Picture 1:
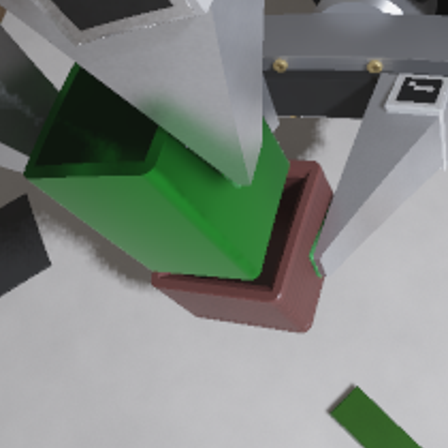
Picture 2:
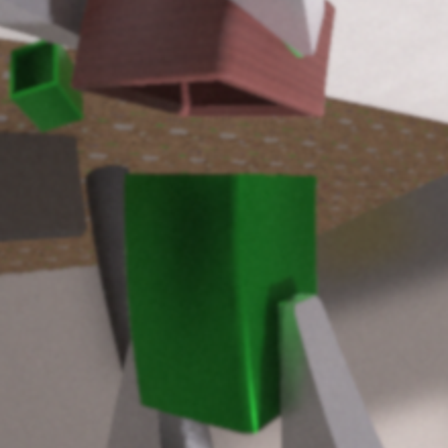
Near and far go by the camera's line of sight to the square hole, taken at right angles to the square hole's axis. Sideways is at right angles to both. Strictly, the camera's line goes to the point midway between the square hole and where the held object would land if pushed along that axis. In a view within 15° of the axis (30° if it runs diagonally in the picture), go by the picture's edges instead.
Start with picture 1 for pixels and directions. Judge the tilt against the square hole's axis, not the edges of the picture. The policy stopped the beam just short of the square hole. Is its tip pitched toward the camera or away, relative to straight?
Its tip is pitched away from the camera.
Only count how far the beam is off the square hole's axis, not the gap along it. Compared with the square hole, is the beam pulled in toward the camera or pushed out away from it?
Pulled in
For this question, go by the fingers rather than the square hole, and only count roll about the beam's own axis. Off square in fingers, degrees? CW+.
+2°
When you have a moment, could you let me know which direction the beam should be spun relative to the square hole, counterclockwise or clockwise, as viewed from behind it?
Clockwise
